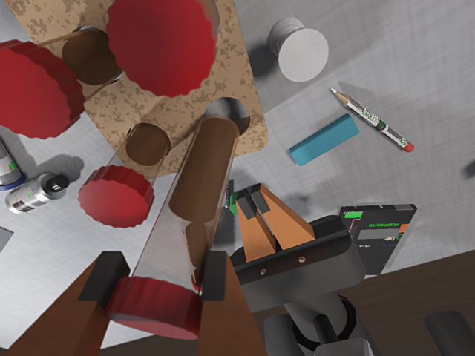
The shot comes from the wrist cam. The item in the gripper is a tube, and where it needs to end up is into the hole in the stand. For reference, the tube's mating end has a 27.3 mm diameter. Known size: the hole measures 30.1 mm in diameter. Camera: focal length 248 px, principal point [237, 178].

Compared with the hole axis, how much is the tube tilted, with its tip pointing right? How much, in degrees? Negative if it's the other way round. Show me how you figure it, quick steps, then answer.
Tip at [218, 131]
50 mm back along its center line: [198, 190]
If it were straight, that would be at [212, 179]
The difference has a component of 13.9 px left
At about 2.0 px/mm, that's 13.9 / 2.0 = 7.0 mm
Its tail end leans asin(7.0 / 50) = 8° that way, so its tip points right
So: 8
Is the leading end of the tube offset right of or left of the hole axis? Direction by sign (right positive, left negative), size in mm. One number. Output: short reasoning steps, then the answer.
Tip at [218, 131], hole at [227, 119]
Gap along the axis ≈ 5.7 mm
Pushed straight in, it lands at [219, 127]
Its miss has a component of 6.9 px left
Scale that way ≈ 1.52 px/mm
Offset = 6.9 / 1.52 = 4.5 mm
So: -4.5
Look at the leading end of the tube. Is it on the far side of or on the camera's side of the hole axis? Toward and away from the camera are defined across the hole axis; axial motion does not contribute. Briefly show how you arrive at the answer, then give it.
Tip at [218, 131], hole at [227, 119]
Gap along the axis ≈ 5.7 mm
Pushed straight in, it lands at [219, 127]
Its miss has a component of 8.2 px away from the camera
Scale that way ≈ 1.39 px/mm
Offset = 8.2 / 1.39 = 5.9 mm
So: Far side
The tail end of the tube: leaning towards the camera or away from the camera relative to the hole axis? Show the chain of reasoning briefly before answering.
If it were straight, the tube would be seen about 28° from end-on
It's seen about 40° from end-on
Its tail end leans 40 - 28 = 12° away from the camera, so its tip points towards the camera
So: Away
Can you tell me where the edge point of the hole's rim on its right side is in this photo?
[249, 122]
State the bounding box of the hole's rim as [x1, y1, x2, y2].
[203, 97, 249, 139]
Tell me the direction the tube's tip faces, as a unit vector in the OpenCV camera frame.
[0.16, -0.74, 0.65]
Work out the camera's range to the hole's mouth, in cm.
16.6 cm
